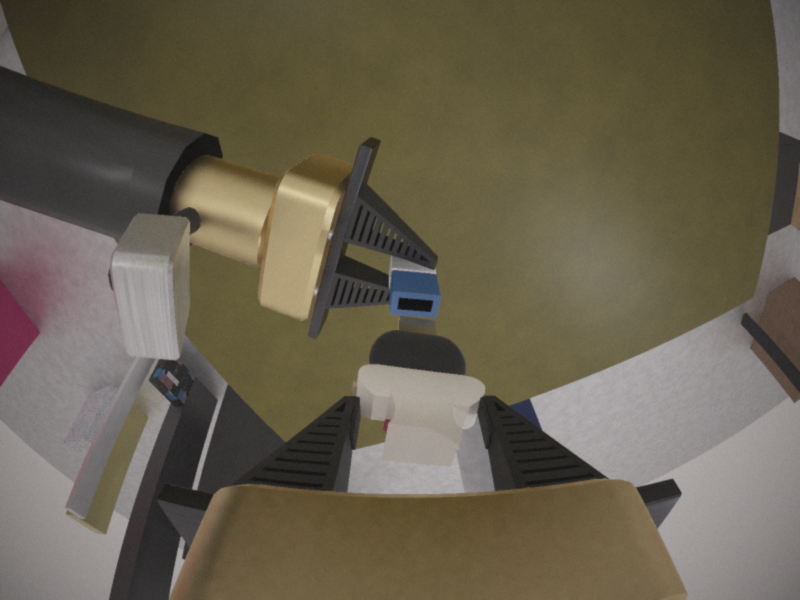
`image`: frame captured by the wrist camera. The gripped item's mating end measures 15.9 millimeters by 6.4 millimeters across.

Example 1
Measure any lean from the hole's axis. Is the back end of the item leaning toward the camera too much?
Yes
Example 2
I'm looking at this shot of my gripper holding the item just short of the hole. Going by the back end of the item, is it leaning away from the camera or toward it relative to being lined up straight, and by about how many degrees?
Toward the camera, 12°
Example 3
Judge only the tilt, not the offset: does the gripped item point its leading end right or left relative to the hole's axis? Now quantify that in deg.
2° right
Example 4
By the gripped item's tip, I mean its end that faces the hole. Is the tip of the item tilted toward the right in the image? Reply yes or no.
yes
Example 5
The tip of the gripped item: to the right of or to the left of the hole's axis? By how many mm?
0.7 mm left
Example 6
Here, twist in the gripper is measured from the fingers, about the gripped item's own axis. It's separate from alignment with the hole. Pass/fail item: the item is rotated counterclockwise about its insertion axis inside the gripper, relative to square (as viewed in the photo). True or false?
False
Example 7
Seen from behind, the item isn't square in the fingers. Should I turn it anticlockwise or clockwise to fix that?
anticlockwise
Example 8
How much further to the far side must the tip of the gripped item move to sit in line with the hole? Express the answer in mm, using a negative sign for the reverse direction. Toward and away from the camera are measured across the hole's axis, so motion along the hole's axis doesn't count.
-0.8
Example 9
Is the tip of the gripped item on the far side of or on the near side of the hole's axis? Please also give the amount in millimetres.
0.8 mm to the far side
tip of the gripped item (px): [415, 324]
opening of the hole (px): [415, 304]
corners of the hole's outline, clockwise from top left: [398, 297], [433, 300], [431, 312], [397, 309]
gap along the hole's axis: 13.4 mm
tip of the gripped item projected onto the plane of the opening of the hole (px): [414, 306]
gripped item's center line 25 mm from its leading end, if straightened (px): [420, 363]
